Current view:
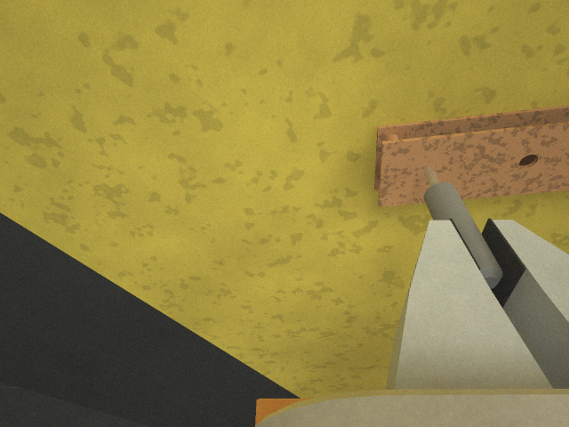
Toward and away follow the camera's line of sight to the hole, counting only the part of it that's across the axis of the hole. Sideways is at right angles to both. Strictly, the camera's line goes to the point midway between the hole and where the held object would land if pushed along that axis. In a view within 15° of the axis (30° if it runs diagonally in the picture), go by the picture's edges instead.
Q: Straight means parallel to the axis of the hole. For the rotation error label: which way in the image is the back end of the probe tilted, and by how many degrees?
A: Right, 2°

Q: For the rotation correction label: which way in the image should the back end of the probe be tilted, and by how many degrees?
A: Left, 2°

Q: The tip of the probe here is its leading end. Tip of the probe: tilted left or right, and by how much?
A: Left by 2°

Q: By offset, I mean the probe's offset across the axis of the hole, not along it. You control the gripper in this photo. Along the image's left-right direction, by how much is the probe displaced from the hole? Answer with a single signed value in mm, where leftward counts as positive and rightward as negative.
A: +30.8 mm

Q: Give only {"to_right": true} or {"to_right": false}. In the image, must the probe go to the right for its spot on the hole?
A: {"to_right": true}

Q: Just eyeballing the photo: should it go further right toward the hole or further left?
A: It should go further right.
